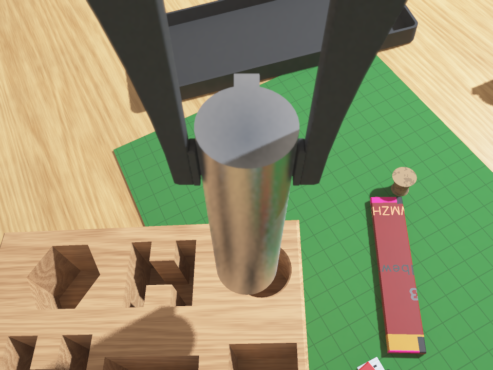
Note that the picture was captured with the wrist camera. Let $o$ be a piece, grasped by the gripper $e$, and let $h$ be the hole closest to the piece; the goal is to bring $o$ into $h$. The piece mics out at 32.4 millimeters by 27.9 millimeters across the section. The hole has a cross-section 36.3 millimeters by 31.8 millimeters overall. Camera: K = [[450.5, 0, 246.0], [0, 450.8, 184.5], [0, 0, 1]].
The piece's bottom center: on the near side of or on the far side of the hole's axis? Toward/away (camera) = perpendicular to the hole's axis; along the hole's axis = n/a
near side
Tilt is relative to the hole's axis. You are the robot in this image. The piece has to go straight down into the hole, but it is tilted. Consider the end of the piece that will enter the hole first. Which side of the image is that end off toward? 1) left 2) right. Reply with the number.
1
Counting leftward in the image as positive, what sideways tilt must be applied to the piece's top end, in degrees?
5°
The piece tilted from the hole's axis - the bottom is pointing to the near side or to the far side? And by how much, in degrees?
1° to the far side
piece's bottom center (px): [246, 264]
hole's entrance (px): [261, 269]
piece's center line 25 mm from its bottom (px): [246, 242]
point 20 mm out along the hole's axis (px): [258, 255]
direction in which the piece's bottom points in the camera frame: [0.00, 0.52, 0.86]
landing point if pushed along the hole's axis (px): [254, 295]
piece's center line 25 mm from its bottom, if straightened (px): [240, 242]
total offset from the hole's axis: 15.5 mm
